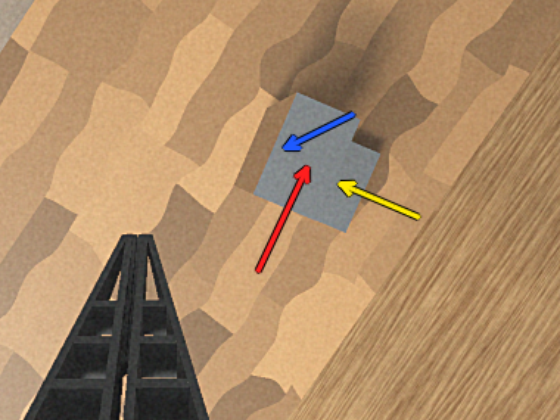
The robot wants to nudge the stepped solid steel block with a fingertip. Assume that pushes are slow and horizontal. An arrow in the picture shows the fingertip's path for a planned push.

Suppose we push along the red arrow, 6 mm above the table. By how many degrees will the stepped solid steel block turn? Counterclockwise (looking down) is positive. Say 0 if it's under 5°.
33
